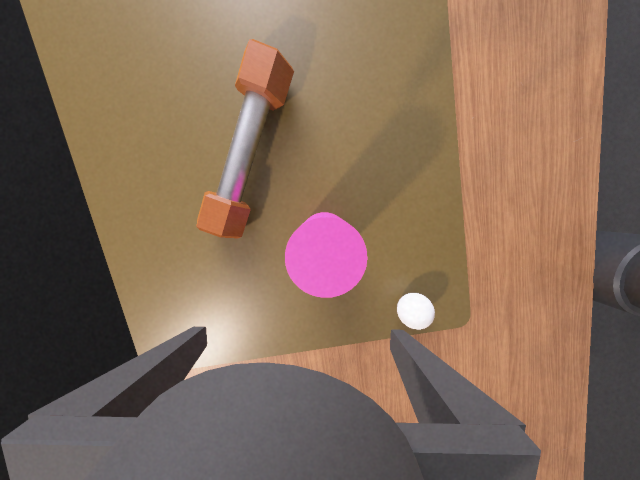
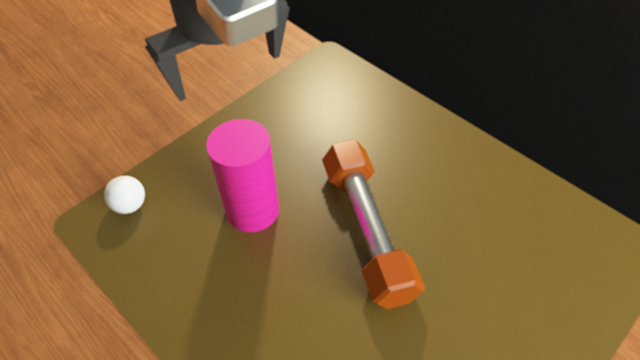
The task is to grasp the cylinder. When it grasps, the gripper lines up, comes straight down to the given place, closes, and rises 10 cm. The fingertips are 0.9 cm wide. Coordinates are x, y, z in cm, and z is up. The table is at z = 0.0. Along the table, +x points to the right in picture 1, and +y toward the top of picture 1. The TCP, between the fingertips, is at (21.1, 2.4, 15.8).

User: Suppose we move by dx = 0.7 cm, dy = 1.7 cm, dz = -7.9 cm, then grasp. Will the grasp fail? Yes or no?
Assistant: No

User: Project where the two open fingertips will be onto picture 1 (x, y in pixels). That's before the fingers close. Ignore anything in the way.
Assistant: (265, 258) and (369, 259)

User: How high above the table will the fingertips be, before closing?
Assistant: 7.8 cm
